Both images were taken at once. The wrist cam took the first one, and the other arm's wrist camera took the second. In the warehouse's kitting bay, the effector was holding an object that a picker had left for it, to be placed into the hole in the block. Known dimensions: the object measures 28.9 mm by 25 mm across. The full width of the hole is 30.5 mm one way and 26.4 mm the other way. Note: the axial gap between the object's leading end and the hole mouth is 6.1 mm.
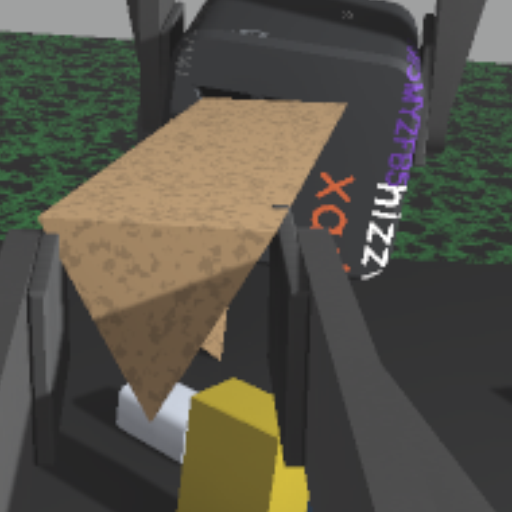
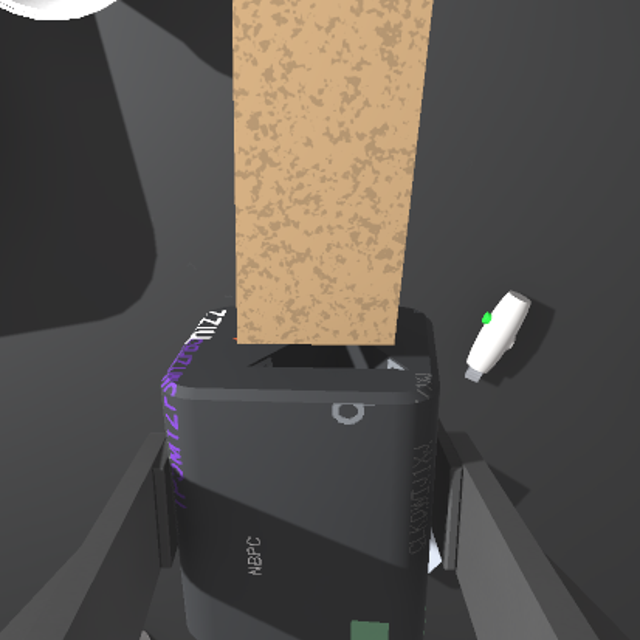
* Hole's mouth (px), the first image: [259, 137]
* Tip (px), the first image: [272, 141]
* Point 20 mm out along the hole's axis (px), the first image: [250, 166]
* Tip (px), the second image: [313, 323]
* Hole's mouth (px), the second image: [329, 350]
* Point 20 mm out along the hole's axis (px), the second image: [329, 250]
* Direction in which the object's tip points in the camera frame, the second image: [0.00, 0.83, 0.56]
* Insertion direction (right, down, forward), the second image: [0.05, 0.89, 0.45]
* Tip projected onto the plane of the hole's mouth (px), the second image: [314, 352]
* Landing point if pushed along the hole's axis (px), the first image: [275, 133]

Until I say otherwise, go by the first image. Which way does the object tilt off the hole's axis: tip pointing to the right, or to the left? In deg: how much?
4.6° right

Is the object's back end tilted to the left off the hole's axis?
Yes

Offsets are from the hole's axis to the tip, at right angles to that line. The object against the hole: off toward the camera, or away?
toward the camera

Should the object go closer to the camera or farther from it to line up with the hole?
Farther

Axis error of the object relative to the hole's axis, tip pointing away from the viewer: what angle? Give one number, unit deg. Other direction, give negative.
6.6

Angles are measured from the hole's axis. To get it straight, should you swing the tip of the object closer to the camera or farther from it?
closer

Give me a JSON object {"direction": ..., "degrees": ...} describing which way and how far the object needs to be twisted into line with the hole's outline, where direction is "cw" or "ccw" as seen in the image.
{"direction": "cw", "degrees": 7.7}

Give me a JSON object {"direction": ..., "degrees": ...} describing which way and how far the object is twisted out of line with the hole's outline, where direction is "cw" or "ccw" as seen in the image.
{"direction": "ccw", "degrees": 7.7}

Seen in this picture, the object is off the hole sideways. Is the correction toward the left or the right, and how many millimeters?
Toward the left, 2.8 mm

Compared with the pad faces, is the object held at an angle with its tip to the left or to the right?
Right

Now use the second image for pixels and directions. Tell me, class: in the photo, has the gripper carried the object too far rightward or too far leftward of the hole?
It has carried it too far leftward.

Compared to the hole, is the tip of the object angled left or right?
Left.
